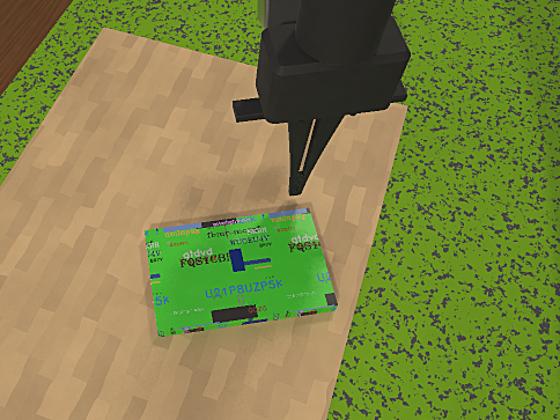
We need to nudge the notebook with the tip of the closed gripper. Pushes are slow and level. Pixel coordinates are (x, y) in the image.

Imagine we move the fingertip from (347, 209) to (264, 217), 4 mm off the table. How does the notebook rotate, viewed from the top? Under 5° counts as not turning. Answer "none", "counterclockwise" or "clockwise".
counterclockwise
